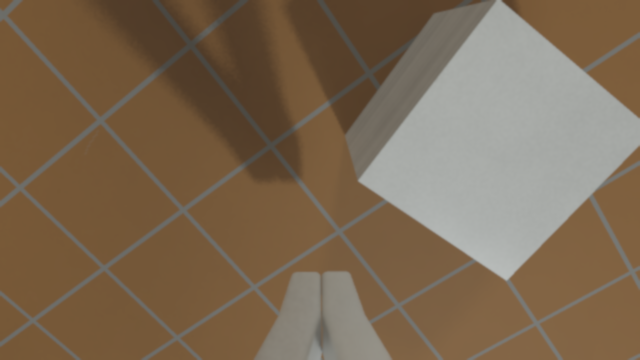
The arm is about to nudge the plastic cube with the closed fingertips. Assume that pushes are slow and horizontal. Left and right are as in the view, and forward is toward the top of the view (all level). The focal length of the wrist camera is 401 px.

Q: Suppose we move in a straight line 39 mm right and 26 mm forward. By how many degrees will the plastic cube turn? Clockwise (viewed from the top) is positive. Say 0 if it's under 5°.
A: -28

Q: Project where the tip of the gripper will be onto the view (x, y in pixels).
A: (478, 204)

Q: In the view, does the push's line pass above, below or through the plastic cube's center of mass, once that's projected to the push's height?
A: Below it

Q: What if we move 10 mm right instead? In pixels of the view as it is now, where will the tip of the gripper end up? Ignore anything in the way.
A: (359, 294)

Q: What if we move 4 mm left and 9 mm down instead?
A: (305, 276)

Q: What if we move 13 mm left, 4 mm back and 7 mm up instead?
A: (268, 326)

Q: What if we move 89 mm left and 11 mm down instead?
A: (15, 272)
